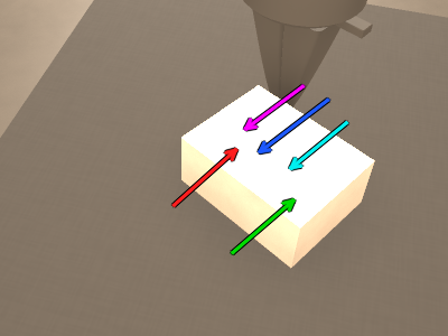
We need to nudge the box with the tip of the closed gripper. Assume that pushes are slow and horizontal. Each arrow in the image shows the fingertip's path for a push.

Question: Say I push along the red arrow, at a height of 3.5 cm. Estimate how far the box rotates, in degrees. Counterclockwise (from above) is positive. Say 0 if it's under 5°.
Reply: -16
